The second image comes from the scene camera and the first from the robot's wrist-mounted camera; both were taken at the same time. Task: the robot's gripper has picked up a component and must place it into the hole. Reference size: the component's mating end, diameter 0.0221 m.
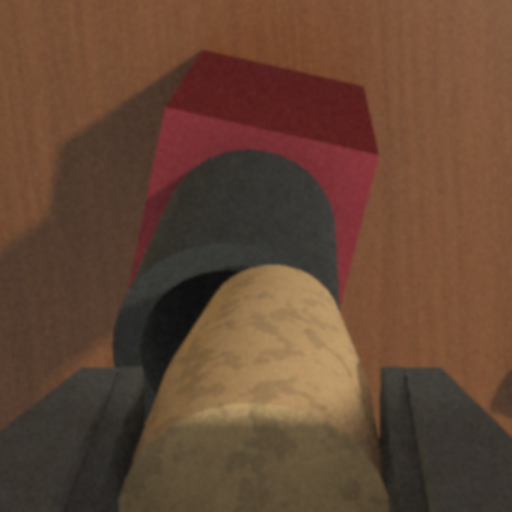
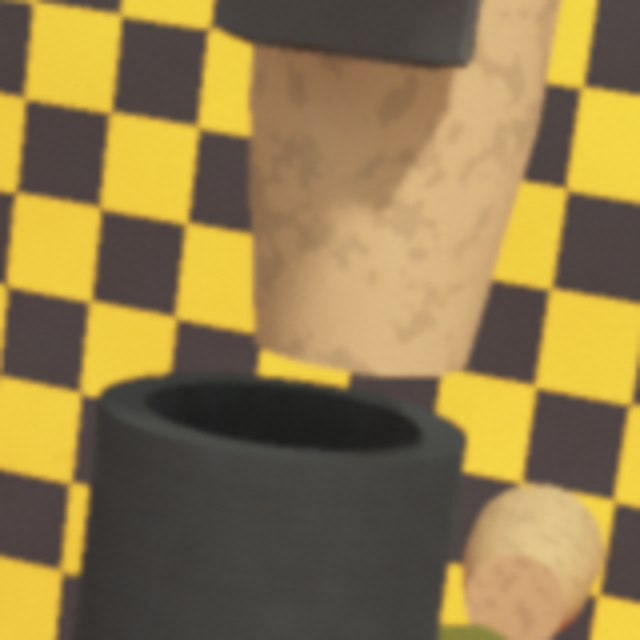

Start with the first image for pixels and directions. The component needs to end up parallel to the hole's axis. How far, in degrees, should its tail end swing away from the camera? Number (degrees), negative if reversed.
0
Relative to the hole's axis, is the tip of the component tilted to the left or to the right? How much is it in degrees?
0°
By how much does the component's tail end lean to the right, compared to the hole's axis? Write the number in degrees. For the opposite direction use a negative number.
0
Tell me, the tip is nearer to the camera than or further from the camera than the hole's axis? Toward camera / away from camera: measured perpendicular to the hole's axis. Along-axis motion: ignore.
Nearer
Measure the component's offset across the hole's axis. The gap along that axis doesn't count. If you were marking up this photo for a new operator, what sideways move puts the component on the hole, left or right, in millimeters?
Left, 5 mm
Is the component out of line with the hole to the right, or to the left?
right
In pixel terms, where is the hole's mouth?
[227, 351]
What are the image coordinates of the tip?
[273, 328]
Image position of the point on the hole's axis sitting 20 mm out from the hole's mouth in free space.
[211, 435]
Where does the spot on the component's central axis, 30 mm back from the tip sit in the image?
[259, 473]
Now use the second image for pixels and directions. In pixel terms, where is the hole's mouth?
[283, 415]
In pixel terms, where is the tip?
[359, 351]
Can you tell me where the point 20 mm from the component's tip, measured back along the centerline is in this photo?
[395, 91]
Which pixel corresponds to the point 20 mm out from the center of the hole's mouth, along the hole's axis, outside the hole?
[315, 167]
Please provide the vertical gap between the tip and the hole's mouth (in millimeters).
7 mm
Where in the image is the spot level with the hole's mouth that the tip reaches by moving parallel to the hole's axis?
[346, 445]
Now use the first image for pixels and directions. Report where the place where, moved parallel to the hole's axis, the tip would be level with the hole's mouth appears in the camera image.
[275, 302]
